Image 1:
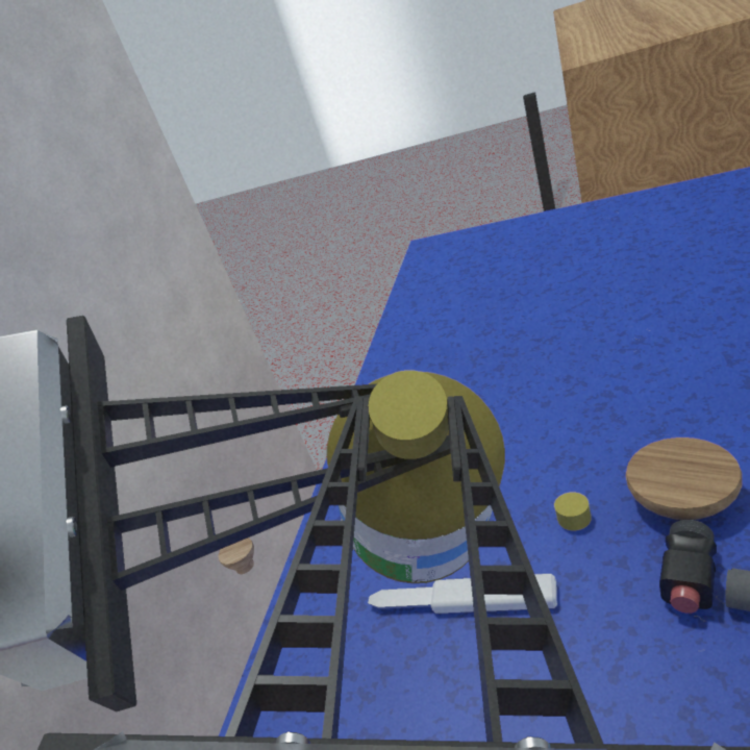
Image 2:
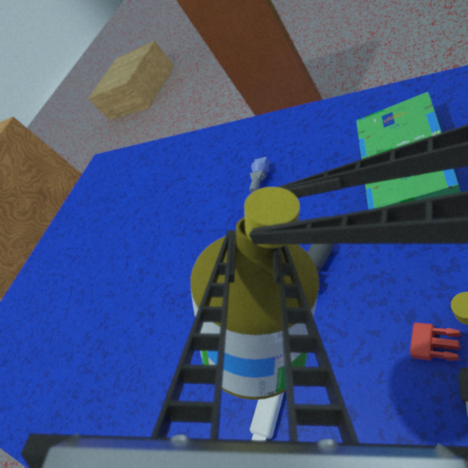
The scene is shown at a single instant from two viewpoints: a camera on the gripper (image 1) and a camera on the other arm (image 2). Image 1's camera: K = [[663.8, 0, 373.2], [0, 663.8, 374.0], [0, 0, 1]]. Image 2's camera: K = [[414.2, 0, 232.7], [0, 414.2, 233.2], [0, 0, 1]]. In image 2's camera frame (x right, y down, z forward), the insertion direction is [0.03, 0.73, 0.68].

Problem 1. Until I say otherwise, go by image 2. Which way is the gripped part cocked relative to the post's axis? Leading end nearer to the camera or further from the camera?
further

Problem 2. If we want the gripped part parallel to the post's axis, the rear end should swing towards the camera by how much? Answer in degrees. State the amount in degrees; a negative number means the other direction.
-5.0

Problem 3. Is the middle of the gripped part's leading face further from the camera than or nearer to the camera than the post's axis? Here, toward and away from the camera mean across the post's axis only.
nearer

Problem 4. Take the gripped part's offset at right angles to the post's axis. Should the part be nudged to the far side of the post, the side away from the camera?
Yes

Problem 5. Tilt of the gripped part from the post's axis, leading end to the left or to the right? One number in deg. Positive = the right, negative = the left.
1.3
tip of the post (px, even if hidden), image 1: (415, 405)
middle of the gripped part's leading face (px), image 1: (411, 425)
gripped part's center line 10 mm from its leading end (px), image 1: (408, 410)
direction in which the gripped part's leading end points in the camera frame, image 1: [0.14, 0.50, 0.85]
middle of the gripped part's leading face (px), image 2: (271, 228)
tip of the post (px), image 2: (254, 226)
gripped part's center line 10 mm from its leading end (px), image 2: (271, 212)
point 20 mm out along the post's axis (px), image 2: (254, 189)
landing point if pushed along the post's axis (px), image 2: (271, 232)
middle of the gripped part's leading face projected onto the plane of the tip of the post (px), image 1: (411, 428)

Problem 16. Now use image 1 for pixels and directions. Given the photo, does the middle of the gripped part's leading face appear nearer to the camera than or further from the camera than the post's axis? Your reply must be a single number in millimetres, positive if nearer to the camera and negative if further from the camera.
8.0

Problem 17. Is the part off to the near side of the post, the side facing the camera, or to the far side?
near
